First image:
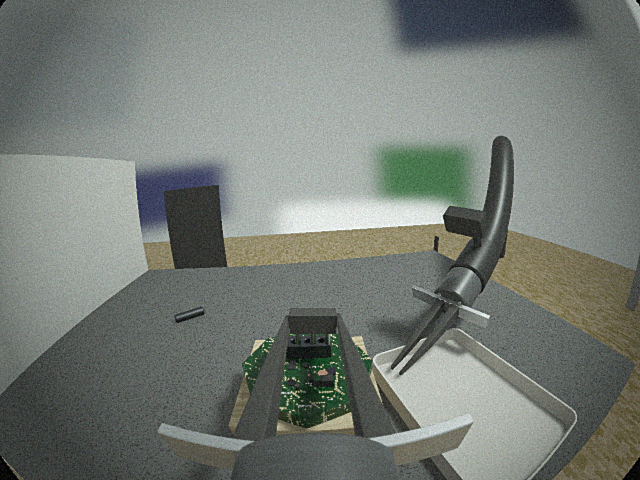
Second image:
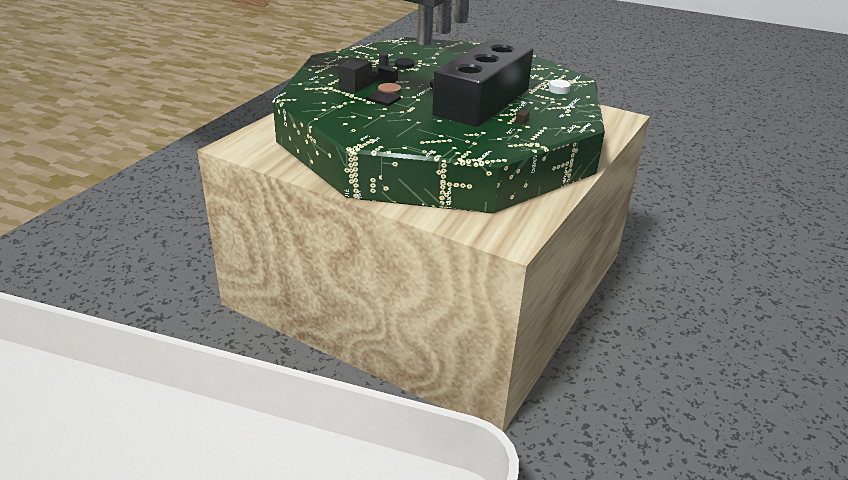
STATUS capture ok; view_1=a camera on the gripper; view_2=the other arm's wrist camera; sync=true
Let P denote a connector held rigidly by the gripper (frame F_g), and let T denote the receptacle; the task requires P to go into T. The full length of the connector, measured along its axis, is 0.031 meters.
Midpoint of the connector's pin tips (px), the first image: (313, 343)
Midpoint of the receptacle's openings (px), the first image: (307, 340)
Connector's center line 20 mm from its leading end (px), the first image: (312, 323)
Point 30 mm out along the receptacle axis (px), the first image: (305, 312)
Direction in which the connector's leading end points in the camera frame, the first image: [-0.01, 0.99, 0.17]
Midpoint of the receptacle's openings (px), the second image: (486, 58)
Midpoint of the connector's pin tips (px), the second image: (443, 31)
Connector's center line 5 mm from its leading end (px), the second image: (444, 15)
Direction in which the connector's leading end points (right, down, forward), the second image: [-0.04, 0.80, 0.60]
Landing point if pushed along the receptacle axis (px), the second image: (442, 53)
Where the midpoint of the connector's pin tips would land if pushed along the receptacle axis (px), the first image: (313, 349)
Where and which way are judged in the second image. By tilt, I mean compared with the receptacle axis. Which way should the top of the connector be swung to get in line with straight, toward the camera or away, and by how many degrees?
Away from the camera, 3.3°
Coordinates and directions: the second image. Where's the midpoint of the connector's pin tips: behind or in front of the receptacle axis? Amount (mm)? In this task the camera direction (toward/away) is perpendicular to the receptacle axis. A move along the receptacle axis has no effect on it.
Behind, 1.7 mm
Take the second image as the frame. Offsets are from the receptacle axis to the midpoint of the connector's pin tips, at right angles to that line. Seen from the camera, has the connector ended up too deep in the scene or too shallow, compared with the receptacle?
Too deep
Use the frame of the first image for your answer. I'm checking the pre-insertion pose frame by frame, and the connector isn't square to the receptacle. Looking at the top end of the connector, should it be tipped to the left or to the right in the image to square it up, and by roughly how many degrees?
To the left, about 2.9°
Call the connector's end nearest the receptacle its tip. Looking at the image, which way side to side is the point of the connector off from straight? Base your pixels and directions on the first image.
Left
